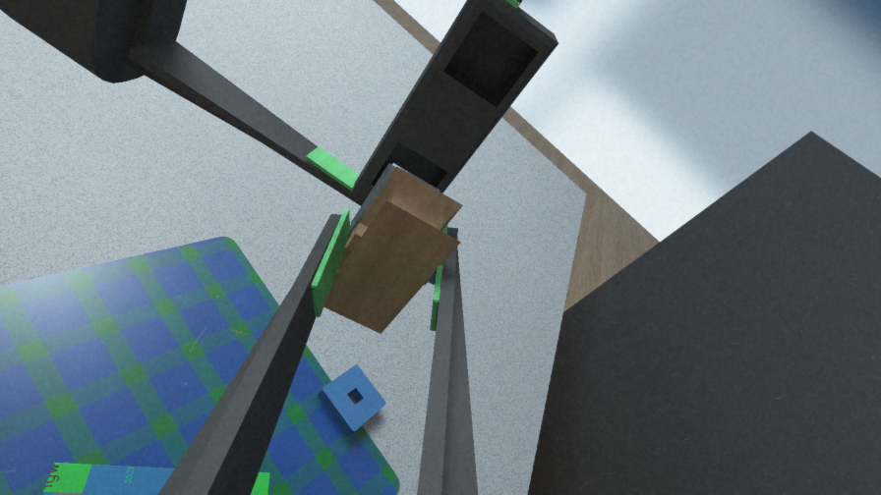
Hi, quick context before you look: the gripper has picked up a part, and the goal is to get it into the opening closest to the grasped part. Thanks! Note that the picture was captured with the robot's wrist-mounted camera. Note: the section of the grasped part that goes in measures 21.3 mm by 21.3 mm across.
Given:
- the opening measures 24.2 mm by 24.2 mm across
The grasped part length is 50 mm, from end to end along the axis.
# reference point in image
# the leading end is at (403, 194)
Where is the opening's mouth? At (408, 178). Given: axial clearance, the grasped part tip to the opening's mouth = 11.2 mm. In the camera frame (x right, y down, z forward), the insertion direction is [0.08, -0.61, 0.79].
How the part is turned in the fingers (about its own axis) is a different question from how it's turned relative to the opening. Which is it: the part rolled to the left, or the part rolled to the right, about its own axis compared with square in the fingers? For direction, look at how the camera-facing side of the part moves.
Right
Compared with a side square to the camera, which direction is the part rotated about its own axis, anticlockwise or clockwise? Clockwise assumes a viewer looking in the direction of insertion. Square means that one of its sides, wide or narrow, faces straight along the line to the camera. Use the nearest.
Clockwise
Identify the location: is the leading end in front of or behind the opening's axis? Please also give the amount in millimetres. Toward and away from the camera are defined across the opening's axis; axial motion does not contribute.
1 mm behind
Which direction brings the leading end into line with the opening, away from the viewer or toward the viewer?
Toward
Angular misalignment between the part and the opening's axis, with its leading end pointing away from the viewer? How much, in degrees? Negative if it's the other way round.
0
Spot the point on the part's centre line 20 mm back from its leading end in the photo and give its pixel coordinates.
(396, 222)
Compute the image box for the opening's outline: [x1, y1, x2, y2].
[370, 141, 448, 211]
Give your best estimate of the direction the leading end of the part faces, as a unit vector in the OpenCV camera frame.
[0.08, -0.60, 0.79]
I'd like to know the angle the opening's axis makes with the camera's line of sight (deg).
31
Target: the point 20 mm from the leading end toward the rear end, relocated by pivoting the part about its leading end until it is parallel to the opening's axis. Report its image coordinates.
(396, 222)
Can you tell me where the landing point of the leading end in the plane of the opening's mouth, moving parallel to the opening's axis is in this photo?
(407, 180)
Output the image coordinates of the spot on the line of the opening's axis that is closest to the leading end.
(405, 191)
